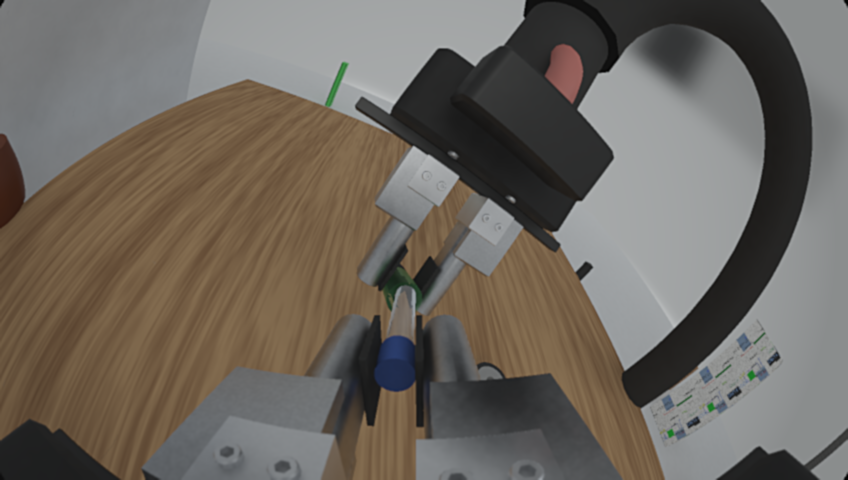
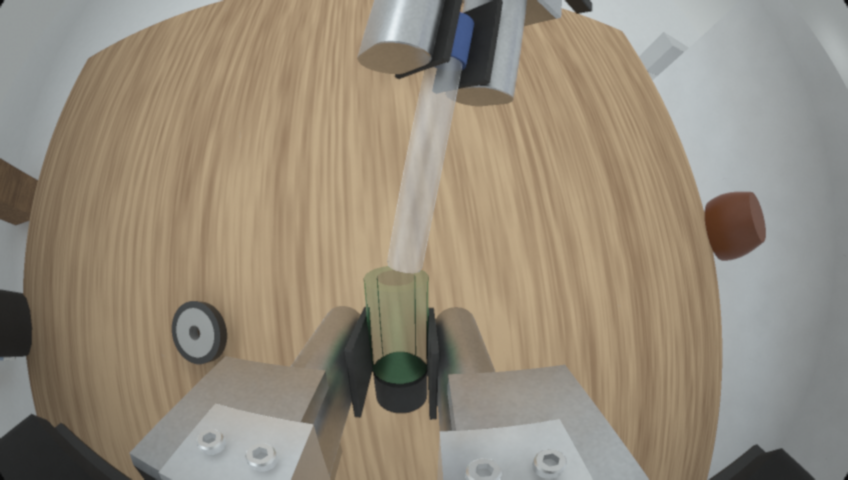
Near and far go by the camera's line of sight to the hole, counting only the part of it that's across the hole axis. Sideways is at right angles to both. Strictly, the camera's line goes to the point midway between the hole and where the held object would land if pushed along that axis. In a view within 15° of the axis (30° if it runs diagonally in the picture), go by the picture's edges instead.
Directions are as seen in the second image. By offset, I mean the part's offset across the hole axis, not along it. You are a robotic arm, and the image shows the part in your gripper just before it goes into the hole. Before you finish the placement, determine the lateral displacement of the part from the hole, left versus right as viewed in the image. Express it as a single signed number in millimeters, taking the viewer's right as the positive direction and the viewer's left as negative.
+2 mm
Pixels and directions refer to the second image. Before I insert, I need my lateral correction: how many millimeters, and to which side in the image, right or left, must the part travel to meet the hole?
2 mm, left
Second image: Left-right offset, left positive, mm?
-2 mm
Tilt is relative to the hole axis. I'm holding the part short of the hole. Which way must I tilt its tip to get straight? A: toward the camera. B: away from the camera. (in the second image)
B
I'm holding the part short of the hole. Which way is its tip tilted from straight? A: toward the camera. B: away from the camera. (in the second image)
A
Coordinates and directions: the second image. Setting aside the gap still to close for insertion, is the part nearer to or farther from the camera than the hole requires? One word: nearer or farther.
nearer
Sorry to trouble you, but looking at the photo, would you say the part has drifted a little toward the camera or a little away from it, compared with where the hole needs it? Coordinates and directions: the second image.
toward
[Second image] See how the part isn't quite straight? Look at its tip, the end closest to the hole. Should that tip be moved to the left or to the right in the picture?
Right
